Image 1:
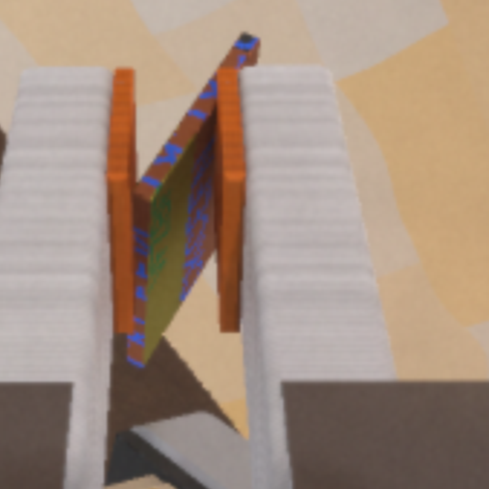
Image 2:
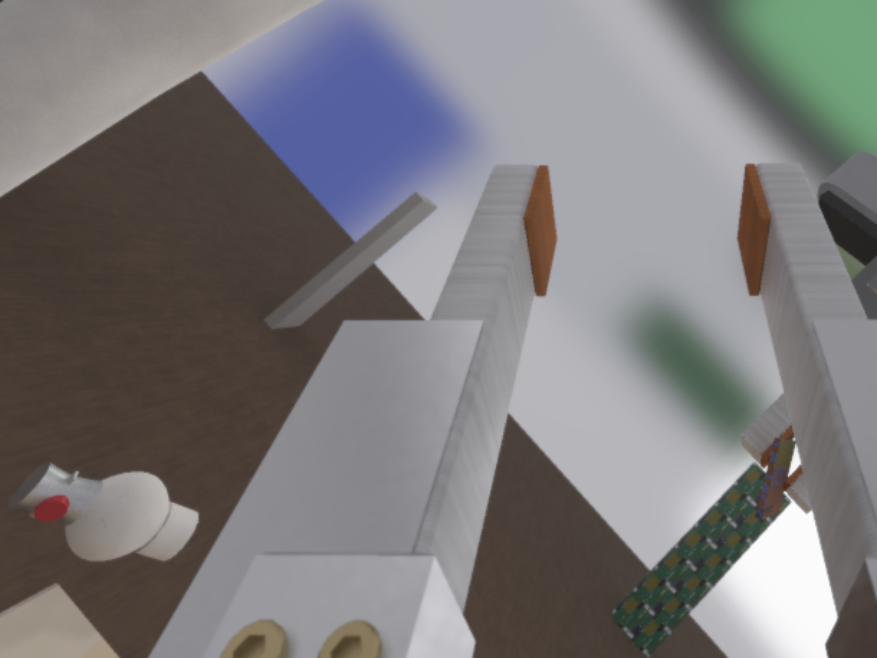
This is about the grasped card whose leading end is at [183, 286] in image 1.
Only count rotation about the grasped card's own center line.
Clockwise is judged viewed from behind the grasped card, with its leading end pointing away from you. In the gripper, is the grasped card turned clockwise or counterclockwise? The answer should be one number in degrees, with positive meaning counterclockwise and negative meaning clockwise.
-28

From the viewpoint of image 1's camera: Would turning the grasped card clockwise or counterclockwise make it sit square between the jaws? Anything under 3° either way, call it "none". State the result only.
Counterclockwise
